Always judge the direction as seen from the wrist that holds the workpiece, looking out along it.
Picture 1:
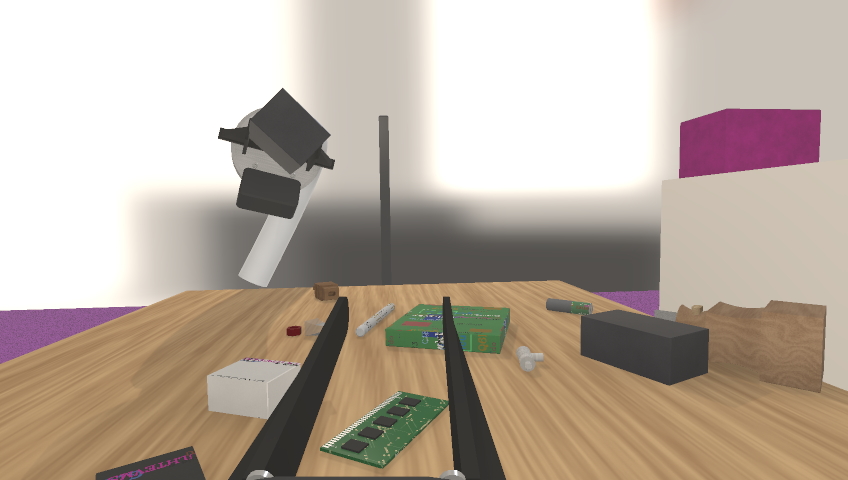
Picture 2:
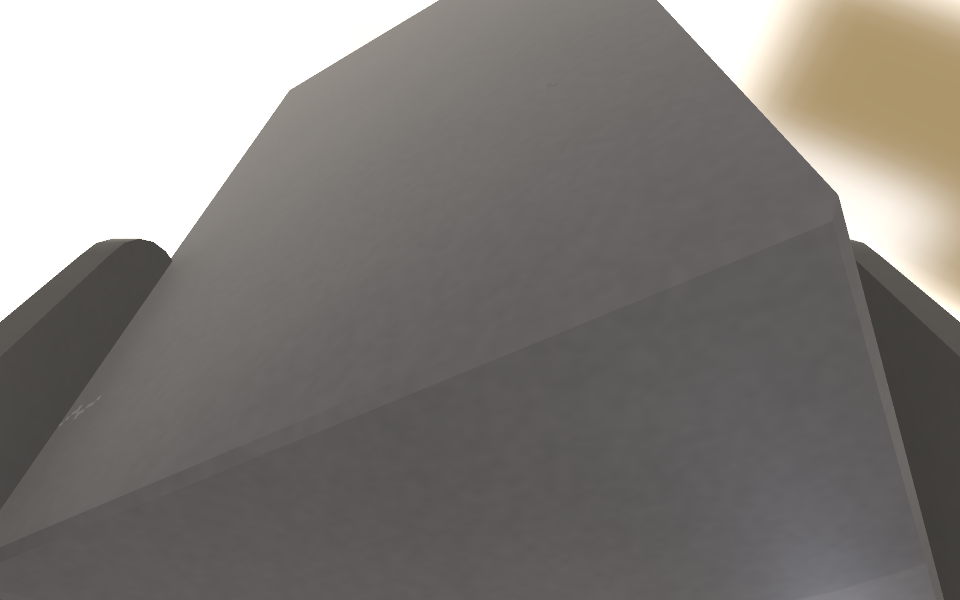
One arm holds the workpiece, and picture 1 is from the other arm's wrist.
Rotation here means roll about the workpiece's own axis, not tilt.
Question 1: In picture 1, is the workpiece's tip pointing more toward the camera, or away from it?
toward

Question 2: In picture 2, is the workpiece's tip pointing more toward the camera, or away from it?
away

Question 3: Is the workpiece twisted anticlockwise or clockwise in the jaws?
anticlockwise
